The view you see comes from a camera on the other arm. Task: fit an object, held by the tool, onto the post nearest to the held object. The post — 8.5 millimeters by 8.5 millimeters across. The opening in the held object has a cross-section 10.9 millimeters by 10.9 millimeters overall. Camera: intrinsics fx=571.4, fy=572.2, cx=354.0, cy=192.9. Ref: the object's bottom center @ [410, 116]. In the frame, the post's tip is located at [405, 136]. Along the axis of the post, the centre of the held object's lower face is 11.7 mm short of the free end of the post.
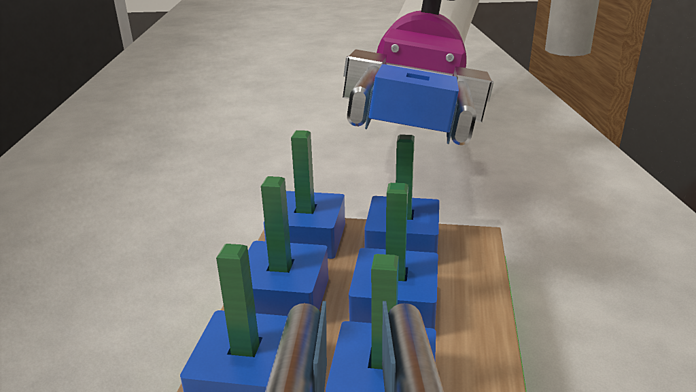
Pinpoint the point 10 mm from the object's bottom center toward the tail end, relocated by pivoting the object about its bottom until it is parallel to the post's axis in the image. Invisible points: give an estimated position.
[411, 96]
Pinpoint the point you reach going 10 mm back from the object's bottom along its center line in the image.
[414, 95]
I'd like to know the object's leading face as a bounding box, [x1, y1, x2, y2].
[368, 100, 449, 133]
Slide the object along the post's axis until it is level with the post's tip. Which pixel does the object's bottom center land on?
[409, 138]
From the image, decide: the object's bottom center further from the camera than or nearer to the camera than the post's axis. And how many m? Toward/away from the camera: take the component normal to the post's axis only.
0.0019 m nearer
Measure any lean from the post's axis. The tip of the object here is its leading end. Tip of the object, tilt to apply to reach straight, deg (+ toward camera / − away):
-6°
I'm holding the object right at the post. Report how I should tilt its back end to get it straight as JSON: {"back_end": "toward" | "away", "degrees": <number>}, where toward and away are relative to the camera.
{"back_end": "toward", "degrees": 6}
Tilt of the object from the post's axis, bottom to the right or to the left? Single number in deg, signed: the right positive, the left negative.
-9
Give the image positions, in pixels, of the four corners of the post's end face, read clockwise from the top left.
[400, 134], [412, 134], [411, 139], [399, 138]
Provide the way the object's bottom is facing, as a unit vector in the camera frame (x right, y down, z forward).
[-0.15, 0.91, 0.38]
